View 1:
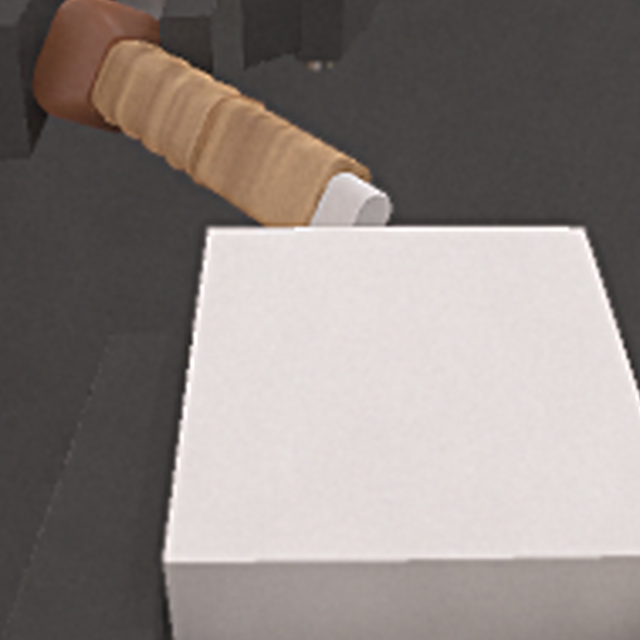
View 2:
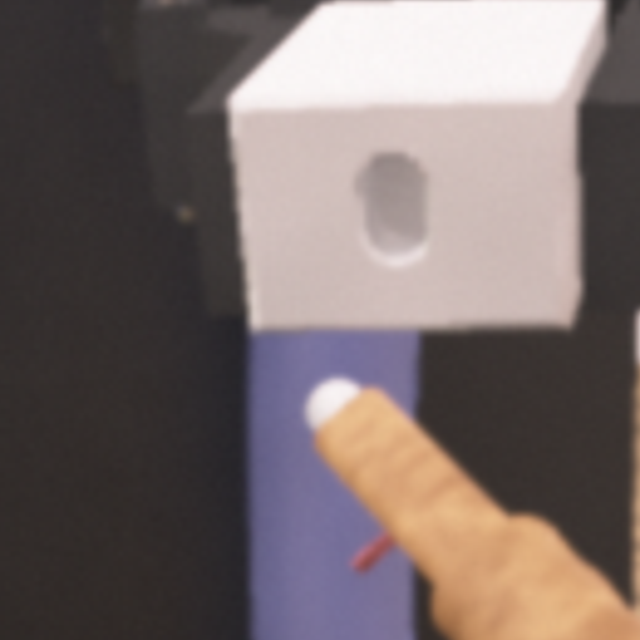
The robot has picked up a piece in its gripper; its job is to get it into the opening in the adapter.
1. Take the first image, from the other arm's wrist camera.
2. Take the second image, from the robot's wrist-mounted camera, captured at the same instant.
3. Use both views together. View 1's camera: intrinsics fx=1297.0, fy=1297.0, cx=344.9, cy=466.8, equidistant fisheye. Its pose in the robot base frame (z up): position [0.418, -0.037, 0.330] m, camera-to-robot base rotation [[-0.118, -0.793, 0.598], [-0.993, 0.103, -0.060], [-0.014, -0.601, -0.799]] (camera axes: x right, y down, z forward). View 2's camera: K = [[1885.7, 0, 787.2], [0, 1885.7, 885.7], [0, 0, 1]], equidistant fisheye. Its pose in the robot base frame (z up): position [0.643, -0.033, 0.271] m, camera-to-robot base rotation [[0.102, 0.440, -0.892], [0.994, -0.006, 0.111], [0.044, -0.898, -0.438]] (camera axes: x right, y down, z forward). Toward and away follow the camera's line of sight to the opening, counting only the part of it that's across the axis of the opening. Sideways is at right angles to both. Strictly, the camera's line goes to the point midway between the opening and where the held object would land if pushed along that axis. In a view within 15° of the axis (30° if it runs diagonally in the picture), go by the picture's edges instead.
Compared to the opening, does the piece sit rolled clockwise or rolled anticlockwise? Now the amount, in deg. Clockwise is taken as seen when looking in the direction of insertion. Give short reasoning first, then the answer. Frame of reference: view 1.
Across its tip, its midline runs from x=350, y=265 to x=382, y=195
Matched to the opening, that would run from x=366, y=264 to x=366, y=195
So it's rolled about 30° anticlockwise
Final answer: 30° anticlockwise

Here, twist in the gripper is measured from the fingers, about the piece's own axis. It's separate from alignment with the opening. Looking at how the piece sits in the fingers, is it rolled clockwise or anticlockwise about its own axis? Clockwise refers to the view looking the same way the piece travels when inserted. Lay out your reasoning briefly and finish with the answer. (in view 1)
Across its tip, its midline runs from x=350, y=265 to x=382, y=195
Square in the fingers, that would run from x=366, y=265 to x=366, y=195
So it's rolled about 30° anticlockwise
Final answer: Anticlockwise

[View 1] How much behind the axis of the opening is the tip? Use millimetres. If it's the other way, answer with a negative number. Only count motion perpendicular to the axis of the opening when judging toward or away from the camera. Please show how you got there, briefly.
View 1: tip at x=366, y=230, opening at x=399, y=332
View 2: tip at x=348, y=424, opening at x=393, y=207
Let g be the gap along the axis, d the offset away from view 1's camera, and s the offset to the right in view 1
s ≈ -2.2 mm
In view 1 it looks 10.2 mm out along the axis: 0.56 g - 0.83 d - 0.02 s = 10.2
In view 2 it looks 14.8 mm out along the axis: 0.37 g + 0.82 d + 0.43 s = 14.8
Solving: g = 27.9 mm, d = 6.6 mm
Final answer: +6.6

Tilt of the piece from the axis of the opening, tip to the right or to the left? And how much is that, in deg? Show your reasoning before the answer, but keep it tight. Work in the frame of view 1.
Tip at x=366, y=230
50 mm back along its center line: x=141, y=88
If it were straight, that would be at x=354, y=47
The difference has a component of 211.4 px to the left
At about 7.71 px/mm, that's 211.4 / 7.71 = 27.4 mm
Its rear end leans asin(27.4 / 50) = 33° that way, so its tip points to the right
Final answer: 33° right
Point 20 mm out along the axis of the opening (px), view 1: x=388, y=209
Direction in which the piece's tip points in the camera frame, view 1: [0.56, 0.50, -0.66]
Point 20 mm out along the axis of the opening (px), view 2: x=341, y=296
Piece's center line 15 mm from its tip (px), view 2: x=433, y=514
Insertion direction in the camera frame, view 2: [0.01, -0.63, 0.77]
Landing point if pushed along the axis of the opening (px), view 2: x=417, y=281
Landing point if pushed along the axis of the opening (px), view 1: x=377, y=400

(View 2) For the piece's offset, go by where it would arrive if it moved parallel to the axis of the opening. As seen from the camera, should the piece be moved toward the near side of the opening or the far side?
near

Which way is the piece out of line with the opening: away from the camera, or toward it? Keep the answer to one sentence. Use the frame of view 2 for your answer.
It is out of line away from the camera.
